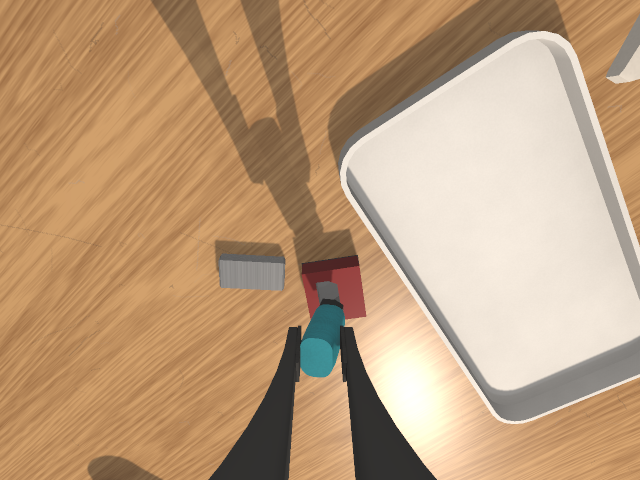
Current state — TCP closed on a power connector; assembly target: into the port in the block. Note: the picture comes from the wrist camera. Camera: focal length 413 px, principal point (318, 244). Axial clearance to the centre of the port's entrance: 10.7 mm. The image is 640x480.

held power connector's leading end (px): (333, 314)

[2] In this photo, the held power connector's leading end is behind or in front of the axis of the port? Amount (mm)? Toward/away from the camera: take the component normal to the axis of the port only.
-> 4.4 mm behind

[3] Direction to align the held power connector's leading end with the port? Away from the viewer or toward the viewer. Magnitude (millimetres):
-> 4.4 mm toward

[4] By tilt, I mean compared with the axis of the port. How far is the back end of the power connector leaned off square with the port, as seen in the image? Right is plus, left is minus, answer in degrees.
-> -11°

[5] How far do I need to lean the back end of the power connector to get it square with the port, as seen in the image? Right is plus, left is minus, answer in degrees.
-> 11°

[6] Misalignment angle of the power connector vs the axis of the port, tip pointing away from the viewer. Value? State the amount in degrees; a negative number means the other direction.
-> 6

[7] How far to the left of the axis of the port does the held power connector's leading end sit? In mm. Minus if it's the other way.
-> -1.7
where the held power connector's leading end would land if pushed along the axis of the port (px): (332, 303)
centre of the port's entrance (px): (328, 295)

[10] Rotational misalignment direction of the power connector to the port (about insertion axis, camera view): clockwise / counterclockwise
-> clockwise

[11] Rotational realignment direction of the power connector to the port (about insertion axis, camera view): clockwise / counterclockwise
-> counterclockwise
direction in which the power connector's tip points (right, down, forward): [0.20, -0.28, 0.94]
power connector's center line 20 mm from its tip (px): (325, 334)
